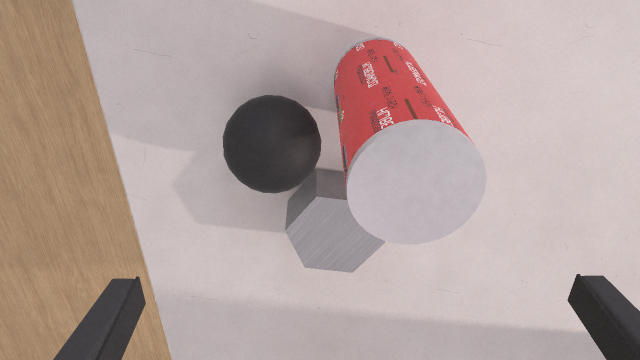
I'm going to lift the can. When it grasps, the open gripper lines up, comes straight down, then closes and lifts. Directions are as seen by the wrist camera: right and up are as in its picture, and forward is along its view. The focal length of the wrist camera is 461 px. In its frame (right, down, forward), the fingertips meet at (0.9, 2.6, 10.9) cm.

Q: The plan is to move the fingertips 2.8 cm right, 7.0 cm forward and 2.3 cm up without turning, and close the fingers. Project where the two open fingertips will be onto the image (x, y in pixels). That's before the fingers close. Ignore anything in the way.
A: (286, 188) and (546, 187)

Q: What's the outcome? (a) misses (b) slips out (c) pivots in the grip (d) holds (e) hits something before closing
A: d
